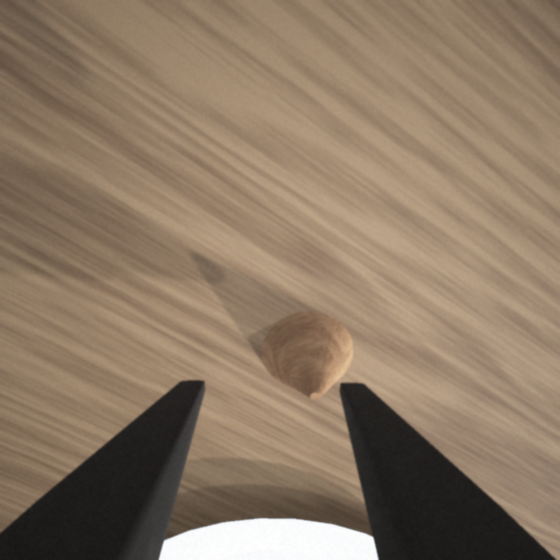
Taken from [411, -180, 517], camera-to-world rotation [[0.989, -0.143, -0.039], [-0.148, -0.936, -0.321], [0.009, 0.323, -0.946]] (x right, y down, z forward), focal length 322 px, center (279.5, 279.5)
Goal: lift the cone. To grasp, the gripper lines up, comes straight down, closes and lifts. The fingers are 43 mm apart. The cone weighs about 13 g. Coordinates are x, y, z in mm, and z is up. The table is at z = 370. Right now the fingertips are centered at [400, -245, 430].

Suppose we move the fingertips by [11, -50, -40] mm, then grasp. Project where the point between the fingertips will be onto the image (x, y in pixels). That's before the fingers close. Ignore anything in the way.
[311, 416]

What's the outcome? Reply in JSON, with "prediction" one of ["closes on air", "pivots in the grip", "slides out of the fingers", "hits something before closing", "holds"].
{"prediction": "closes on air"}

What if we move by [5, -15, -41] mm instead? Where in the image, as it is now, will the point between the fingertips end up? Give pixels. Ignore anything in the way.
[289, 354]

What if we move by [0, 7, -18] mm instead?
[270, 339]
